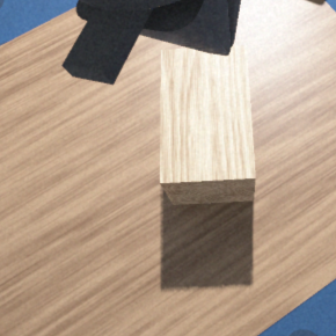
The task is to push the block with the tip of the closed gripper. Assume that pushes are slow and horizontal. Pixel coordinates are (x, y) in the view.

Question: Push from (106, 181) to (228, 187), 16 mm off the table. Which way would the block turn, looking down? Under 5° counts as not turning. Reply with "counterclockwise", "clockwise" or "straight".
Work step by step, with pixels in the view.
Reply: In the view, it goes mostly right.
The center of mass is at (208, 127). Projected to the push's height, it's at (209, 132).
The push's line passes below the center of mass.
Pushing right, below the center of mass, turns it counterclockwise.
Answer: counterclockwise
